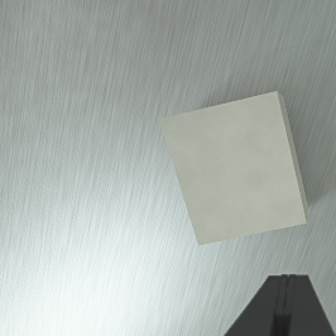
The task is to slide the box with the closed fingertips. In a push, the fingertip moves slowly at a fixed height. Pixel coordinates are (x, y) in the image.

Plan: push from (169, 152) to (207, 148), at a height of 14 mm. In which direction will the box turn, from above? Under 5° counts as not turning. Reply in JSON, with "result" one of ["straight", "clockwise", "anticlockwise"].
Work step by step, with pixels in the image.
In the image, it goes mostly right.
The center of mass is at (242, 168).
The push's line passes above the center of mass.
Pushing right, above the center of mass, turns it clockwise.
Answer: {"result": "clockwise"}
